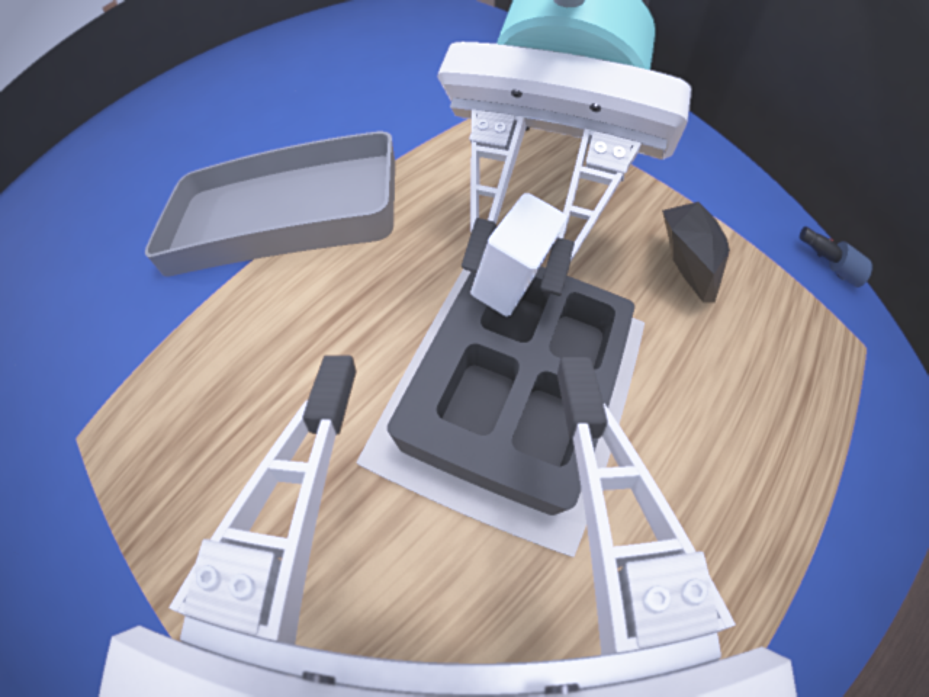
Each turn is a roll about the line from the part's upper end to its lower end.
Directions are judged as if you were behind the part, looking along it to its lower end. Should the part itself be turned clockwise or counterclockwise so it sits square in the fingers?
counterclockwise

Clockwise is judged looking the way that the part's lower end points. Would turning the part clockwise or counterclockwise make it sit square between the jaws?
counterclockwise
